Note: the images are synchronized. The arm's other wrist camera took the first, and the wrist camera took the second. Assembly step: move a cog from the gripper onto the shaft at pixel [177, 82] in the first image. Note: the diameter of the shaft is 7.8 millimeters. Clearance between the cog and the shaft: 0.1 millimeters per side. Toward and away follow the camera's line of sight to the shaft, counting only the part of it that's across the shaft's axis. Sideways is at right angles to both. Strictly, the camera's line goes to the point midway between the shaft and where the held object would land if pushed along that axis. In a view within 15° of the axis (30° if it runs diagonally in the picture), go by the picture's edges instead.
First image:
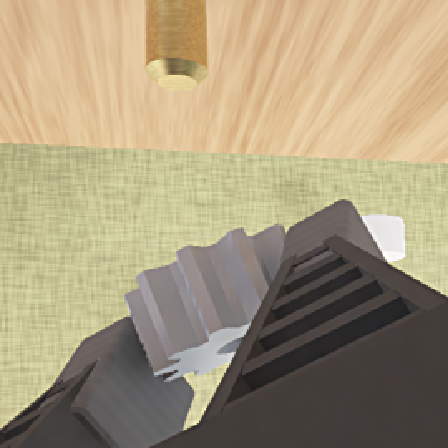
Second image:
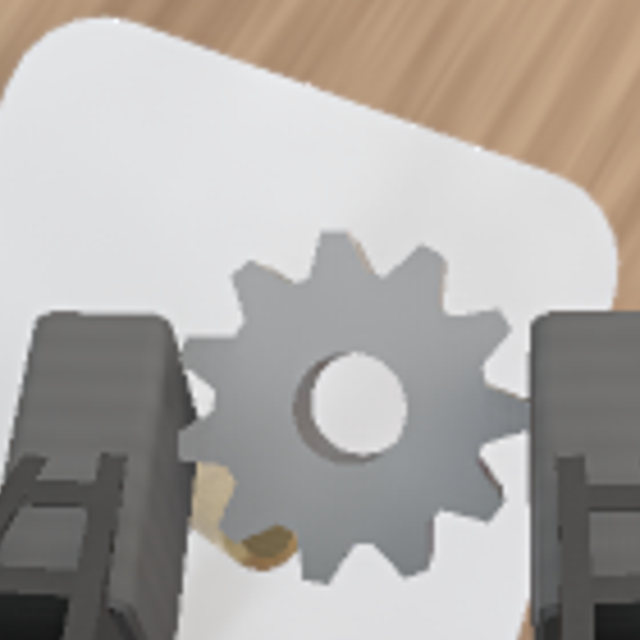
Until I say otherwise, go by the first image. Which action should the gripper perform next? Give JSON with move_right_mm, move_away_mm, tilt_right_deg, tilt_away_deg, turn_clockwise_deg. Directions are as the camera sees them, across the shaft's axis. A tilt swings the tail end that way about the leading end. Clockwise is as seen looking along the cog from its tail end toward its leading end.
{"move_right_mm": -4.2, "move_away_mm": -12.9, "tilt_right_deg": -20, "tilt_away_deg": 9, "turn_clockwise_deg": 0}
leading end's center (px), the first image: x=213, y=268
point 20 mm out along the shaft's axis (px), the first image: x=180, y=237
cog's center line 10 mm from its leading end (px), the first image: x=239, y=332
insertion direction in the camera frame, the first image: [-0.05, -0.99, 0.12]
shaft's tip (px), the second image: x=266, y=531
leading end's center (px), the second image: x=363, y=403
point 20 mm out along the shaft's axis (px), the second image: x=325, y=567
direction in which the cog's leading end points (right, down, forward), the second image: [0.05, 0.19, 0.98]
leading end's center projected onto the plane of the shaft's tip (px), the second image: x=293, y=387
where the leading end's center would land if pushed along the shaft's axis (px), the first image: x=209, y=121
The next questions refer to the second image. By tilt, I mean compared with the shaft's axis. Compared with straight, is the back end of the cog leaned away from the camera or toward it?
Toward the camera
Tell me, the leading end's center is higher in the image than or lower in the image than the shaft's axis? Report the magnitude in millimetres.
13 mm higher
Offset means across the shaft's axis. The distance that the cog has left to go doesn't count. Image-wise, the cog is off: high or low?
High
